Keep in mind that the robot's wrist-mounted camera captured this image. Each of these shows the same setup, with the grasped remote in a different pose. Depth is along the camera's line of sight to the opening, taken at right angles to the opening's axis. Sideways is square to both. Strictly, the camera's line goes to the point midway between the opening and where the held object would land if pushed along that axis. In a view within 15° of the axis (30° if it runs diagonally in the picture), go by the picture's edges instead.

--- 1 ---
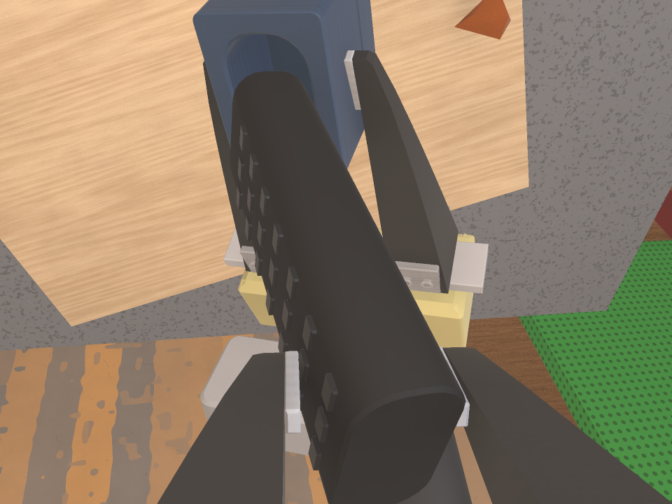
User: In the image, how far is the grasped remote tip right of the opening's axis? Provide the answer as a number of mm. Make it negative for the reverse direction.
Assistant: +2.4

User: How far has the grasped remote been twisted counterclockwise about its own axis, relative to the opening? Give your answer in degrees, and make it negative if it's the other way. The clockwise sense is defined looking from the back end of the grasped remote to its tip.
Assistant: -17

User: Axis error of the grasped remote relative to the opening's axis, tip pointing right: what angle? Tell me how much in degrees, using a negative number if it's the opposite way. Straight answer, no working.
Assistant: -26

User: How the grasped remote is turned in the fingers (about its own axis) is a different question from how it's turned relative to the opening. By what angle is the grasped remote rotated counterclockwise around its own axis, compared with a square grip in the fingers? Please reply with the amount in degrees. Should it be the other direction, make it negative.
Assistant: -7

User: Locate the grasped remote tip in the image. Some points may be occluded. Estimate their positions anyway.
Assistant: x=266, y=130

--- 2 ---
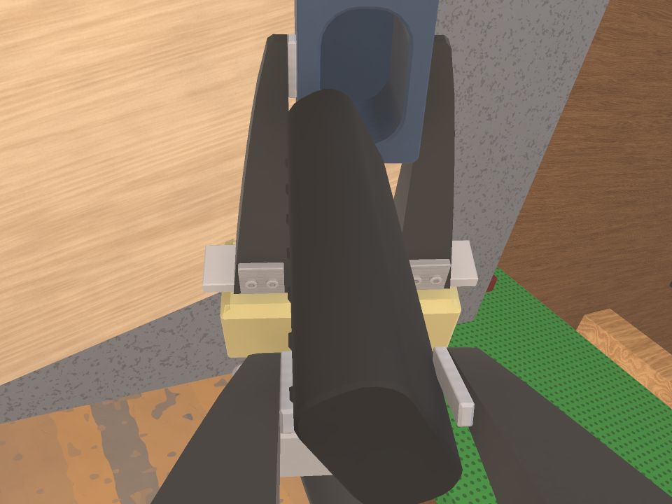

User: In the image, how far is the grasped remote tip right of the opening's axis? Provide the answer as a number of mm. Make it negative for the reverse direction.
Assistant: -10.1

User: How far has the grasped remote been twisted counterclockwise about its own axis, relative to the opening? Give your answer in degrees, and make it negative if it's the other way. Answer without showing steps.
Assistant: +28

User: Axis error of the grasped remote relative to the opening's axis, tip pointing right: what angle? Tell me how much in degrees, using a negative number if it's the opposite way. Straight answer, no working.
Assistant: 0

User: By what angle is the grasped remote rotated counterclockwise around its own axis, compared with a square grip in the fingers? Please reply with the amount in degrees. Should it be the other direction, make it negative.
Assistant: +28

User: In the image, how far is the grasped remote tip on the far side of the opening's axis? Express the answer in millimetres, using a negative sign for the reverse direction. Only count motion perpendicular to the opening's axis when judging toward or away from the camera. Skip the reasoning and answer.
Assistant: +12.9

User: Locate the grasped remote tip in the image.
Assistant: x=337, y=145

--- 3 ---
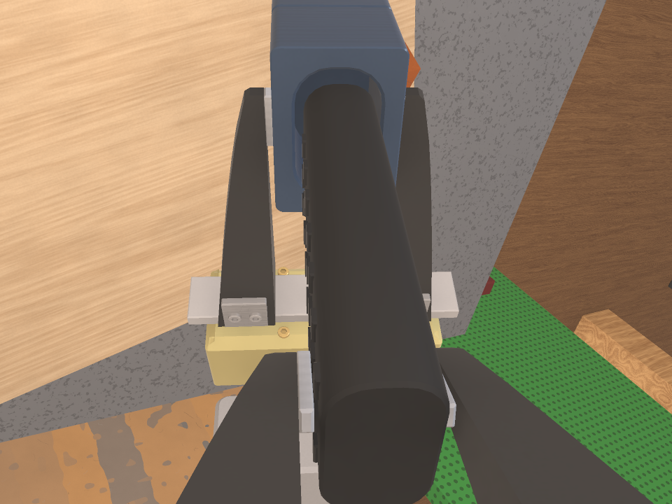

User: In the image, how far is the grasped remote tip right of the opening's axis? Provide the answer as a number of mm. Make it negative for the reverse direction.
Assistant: 0.0

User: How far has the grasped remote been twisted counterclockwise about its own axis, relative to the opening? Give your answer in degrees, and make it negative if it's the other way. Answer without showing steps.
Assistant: 0

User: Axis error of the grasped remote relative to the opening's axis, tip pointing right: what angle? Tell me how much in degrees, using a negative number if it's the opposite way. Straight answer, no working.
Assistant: 0

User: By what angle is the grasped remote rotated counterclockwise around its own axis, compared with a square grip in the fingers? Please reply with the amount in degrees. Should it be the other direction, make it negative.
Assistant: 0

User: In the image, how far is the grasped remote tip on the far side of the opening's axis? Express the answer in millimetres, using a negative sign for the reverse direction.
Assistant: 0.0

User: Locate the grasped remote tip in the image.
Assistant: x=338, y=142

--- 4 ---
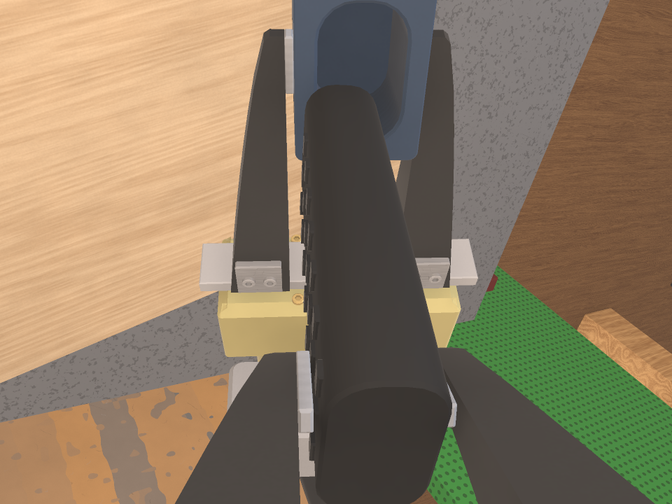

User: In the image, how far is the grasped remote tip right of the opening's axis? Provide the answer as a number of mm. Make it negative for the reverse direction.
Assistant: -9.3

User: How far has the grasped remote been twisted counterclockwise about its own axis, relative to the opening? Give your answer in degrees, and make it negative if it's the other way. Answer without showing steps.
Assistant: -3

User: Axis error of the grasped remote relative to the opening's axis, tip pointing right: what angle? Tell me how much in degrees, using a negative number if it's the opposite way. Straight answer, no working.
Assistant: 0

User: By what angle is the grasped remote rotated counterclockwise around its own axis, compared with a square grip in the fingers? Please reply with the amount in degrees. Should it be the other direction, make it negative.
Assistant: -3

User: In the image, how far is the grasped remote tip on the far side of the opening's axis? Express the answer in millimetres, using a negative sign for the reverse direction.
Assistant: +14.3

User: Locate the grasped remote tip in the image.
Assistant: x=337, y=143

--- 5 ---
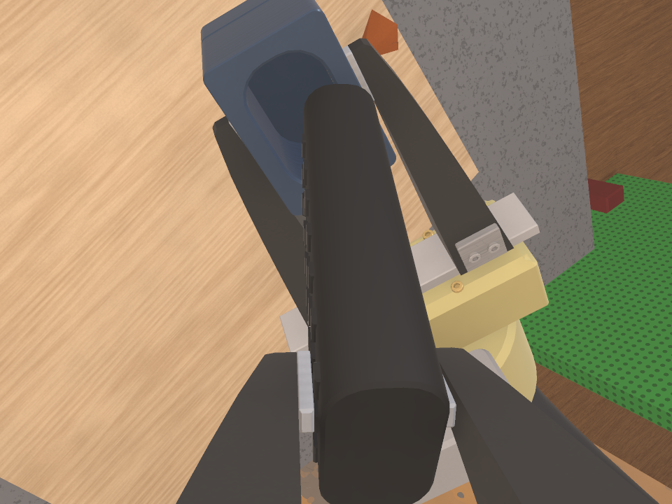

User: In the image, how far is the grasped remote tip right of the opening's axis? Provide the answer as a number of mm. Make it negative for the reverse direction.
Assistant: +5.9

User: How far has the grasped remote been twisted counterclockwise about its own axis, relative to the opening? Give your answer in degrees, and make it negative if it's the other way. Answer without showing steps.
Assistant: -28

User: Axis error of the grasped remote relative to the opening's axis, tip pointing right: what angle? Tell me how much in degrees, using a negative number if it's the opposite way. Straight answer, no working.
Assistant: +8

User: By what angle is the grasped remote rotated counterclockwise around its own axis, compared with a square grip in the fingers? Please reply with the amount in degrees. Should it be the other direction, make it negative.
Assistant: 0

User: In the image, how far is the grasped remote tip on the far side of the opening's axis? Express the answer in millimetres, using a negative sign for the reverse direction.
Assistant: +6.3

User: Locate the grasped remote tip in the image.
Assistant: x=338, y=142

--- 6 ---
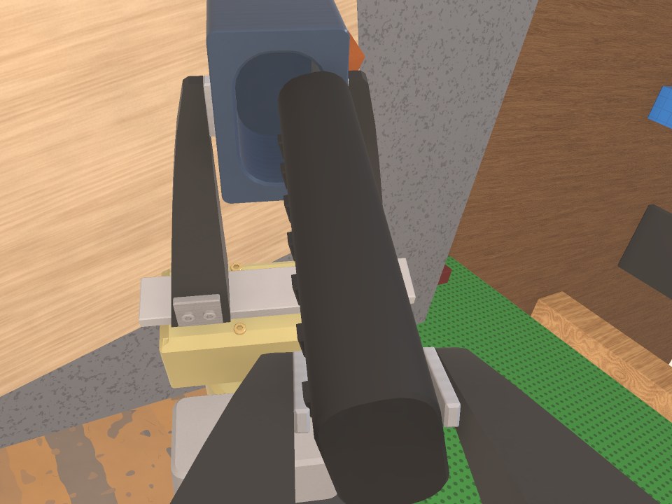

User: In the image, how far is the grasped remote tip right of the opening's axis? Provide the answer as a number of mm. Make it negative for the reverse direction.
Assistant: +10.1

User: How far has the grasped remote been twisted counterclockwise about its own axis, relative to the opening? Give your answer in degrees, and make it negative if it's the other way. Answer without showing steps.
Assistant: +13

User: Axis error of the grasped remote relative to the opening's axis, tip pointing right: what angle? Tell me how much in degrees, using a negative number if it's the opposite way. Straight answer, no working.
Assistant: +2

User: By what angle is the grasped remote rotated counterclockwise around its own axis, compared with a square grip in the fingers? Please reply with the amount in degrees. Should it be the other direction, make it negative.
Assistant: +13

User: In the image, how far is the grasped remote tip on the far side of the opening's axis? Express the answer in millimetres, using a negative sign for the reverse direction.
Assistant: +2.6

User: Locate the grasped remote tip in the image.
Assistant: x=321, y=130
